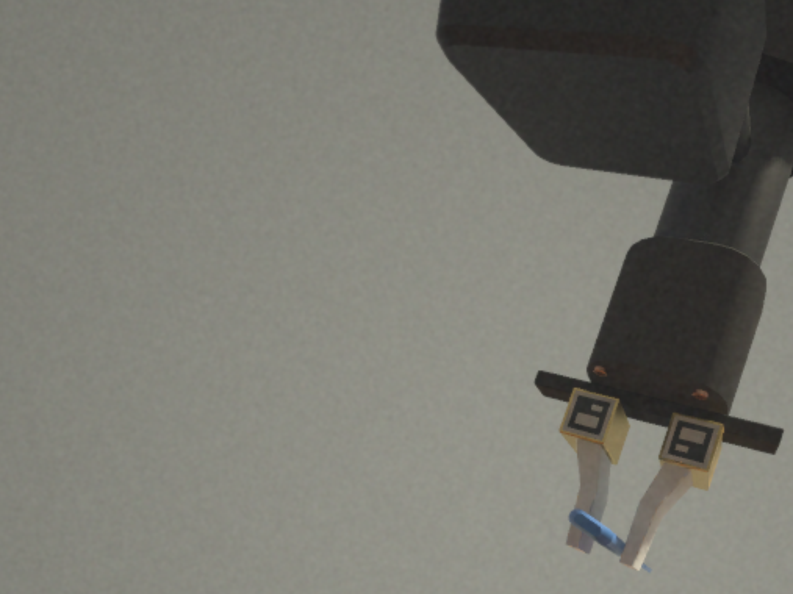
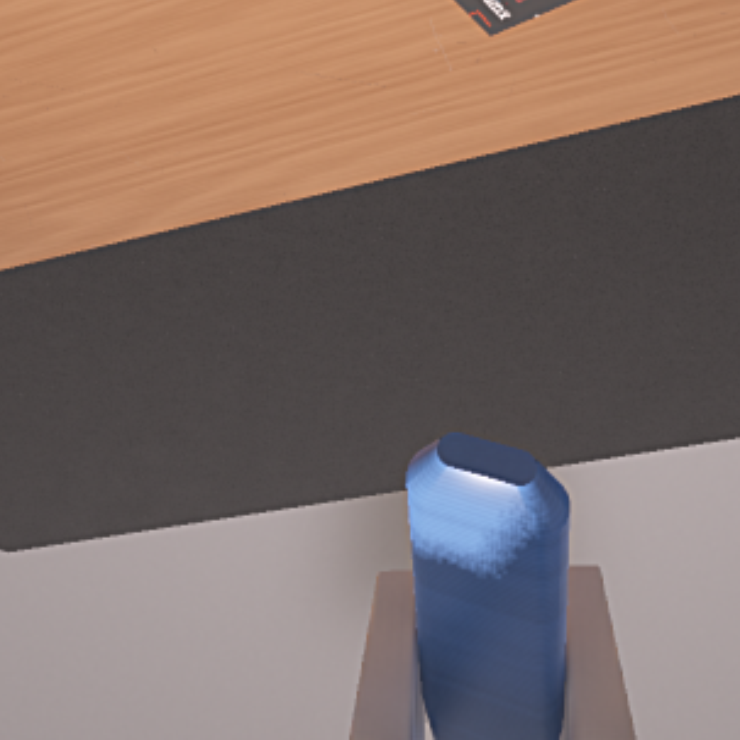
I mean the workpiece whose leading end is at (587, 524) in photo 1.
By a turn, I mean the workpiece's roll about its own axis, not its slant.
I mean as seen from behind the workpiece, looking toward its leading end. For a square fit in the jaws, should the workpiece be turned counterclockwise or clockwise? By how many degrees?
17° clockwise

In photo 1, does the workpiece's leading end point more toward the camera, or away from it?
Toward

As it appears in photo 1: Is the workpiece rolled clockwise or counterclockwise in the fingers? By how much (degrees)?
17° clockwise
